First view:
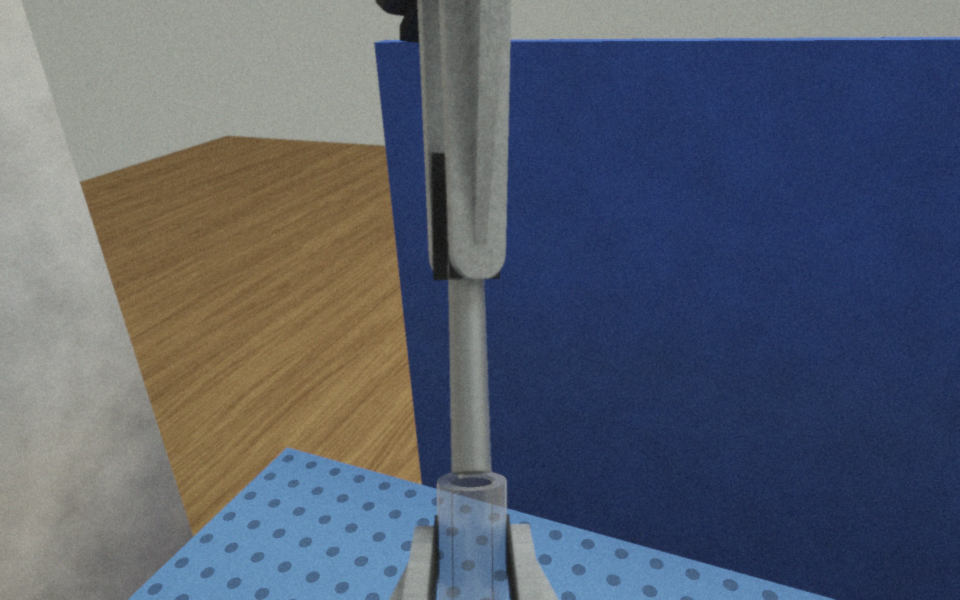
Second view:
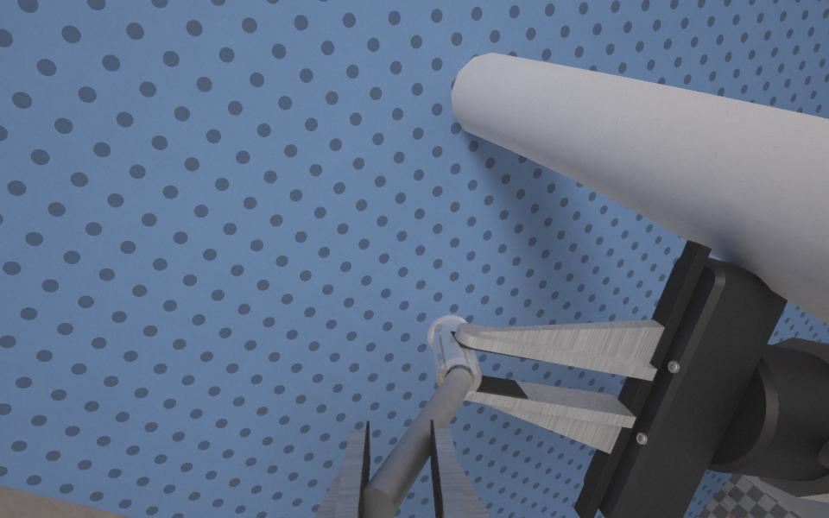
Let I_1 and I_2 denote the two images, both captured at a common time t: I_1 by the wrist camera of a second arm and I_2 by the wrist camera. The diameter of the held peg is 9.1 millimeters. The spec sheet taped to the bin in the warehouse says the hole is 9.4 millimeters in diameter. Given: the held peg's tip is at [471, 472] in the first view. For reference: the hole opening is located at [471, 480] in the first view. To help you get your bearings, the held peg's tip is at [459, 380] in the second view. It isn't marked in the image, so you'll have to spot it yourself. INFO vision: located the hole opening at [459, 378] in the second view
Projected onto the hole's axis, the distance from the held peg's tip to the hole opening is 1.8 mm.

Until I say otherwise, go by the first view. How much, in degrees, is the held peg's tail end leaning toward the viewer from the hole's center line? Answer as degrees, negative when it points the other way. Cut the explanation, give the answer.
-21

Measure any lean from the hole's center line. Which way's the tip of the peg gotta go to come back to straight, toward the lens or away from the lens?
Away

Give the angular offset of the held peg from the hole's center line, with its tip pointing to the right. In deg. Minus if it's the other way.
+1
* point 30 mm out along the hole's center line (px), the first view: [470, 350]
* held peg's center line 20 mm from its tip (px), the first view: [469, 386]
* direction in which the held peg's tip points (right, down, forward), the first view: [0.03, 0.94, -0.34]
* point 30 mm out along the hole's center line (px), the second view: [469, 423]
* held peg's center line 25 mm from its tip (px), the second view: [440, 409]
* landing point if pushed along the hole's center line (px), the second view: [459, 378]
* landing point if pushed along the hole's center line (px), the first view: [471, 480]
